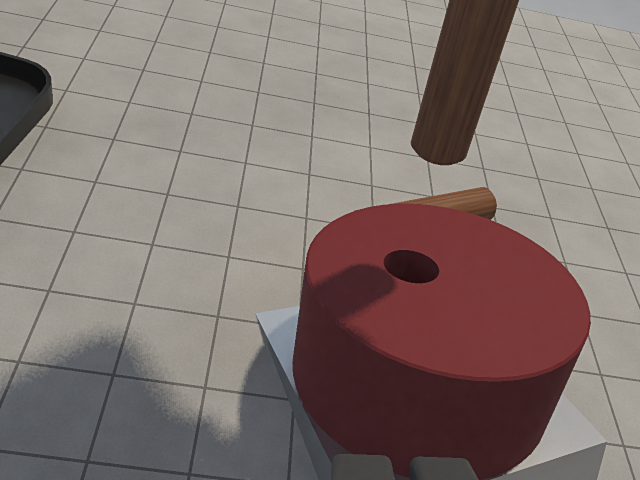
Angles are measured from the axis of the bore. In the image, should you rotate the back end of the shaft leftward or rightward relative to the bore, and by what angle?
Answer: Leftward, 3.0°
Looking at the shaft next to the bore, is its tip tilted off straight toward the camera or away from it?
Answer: Its tip is tilted off away from the camera.
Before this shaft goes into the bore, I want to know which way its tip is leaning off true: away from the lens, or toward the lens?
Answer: Away from the lens
